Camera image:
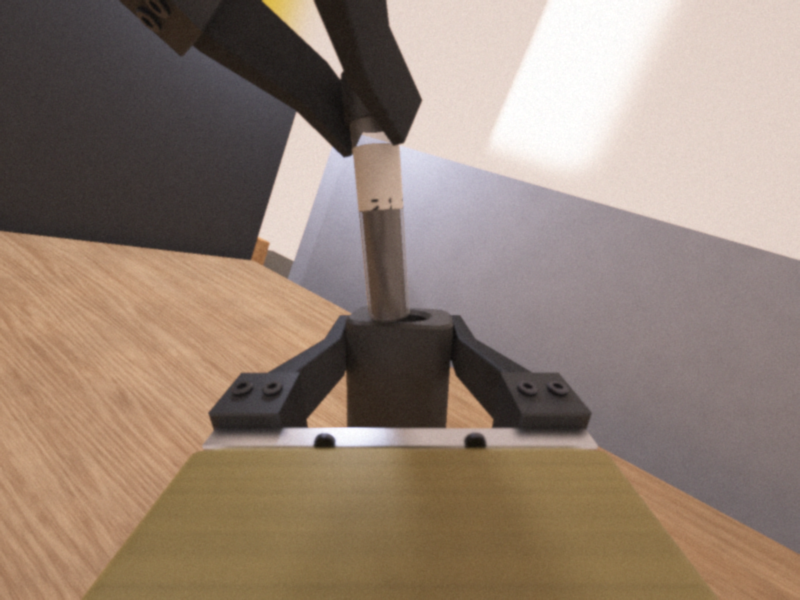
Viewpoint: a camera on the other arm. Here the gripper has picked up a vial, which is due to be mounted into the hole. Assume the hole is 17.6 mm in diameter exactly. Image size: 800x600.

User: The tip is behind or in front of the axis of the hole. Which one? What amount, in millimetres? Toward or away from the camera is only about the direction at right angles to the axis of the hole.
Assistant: in front, 6.9 mm
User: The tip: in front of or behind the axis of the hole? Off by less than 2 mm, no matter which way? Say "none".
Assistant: in front
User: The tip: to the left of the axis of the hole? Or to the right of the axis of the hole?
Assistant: left
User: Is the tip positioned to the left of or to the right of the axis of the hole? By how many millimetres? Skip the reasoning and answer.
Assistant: left, 7.0 mm
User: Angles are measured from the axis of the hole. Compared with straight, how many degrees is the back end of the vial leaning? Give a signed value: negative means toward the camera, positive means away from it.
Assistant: -4°
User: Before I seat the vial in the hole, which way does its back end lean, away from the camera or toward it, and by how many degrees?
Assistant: Toward the camera, by 4 degrees.
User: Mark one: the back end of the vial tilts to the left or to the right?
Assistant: left
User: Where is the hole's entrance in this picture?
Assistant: (406,314)
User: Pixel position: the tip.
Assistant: (389,315)
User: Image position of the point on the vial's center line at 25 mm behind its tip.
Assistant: (384,251)
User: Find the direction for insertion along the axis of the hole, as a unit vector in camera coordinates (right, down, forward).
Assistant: [-0.03, 0.98, 0.20]
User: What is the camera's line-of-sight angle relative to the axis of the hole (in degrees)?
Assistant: 76°
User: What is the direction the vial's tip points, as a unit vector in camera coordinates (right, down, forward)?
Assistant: [0.06, 0.96, 0.27]
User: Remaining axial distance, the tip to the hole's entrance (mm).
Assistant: 1.3 mm
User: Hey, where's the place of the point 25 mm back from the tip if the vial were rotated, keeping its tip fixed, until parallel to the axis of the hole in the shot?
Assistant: (390,251)
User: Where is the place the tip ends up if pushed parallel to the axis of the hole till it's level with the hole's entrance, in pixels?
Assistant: (389,318)
